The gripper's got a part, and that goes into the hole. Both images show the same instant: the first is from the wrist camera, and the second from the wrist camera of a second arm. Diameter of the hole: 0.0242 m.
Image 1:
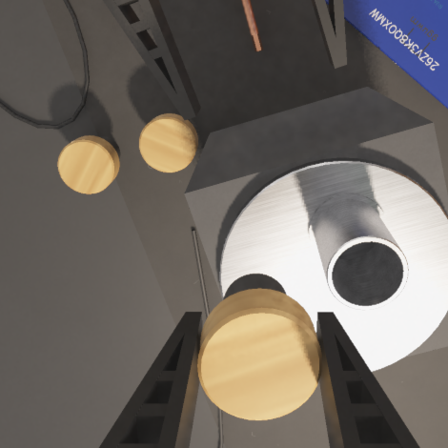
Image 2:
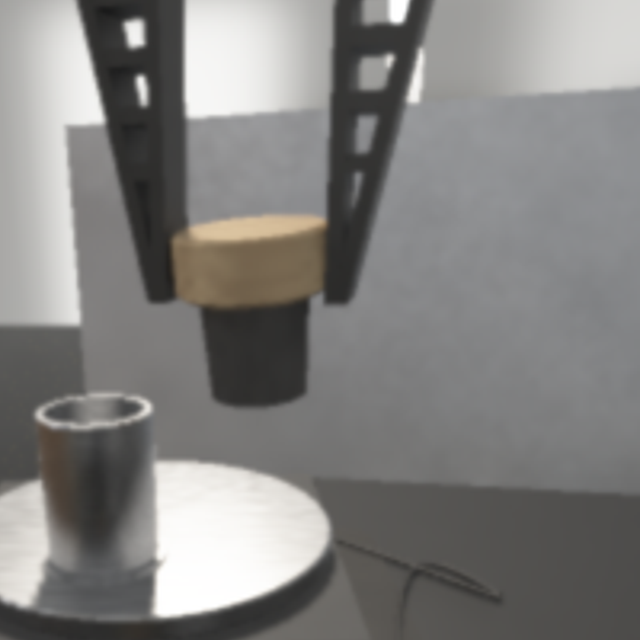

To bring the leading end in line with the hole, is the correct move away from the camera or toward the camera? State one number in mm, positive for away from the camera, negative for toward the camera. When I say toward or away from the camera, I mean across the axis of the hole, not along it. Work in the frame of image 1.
-0.2
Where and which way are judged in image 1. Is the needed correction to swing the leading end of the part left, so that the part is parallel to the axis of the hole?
no
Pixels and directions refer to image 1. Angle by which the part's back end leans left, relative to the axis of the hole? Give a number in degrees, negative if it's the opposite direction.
-3
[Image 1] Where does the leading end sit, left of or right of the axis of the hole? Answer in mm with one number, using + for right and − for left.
-38.5
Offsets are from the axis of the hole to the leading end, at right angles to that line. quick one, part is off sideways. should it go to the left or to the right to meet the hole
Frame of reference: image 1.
to the right
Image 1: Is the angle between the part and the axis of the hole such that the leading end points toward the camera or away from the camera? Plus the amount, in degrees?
away, 4 degrees
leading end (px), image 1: [255, 303]
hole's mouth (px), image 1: [367, 274]
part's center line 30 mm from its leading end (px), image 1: [259, 354]
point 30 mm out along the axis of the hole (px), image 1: [391, 326]
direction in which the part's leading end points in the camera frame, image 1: [-0.04, -0.21, 0.98]
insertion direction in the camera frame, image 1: [-0.01, -0.29, 0.96]
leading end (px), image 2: [259, 391]
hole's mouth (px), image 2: [93, 409]
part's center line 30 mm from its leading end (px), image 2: [251, 257]
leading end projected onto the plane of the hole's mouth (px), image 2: [259, 407]
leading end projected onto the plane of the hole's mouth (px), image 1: [255, 297]
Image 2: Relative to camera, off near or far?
Near
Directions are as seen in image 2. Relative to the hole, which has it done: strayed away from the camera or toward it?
toward
